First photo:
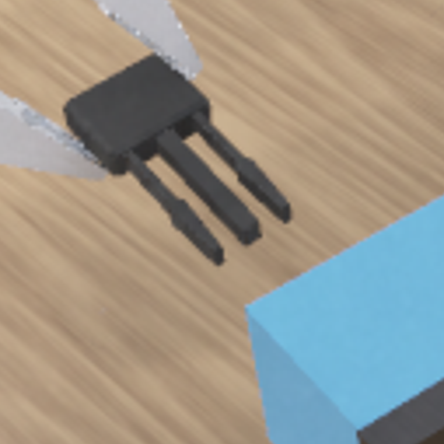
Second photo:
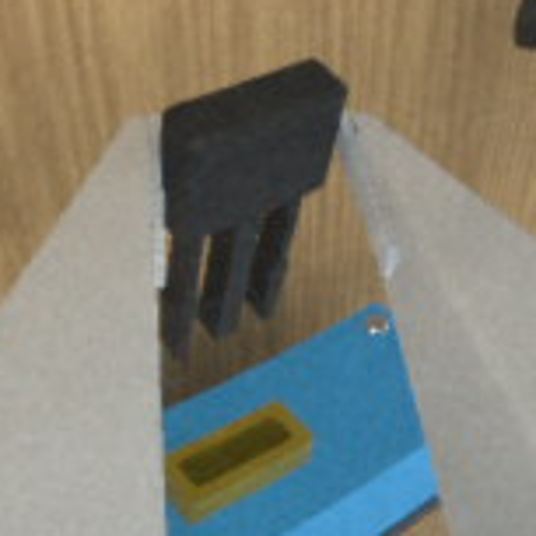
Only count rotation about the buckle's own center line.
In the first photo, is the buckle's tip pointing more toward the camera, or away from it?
toward
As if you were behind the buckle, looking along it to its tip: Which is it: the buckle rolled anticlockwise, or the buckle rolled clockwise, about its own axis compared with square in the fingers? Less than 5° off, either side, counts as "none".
anticlockwise
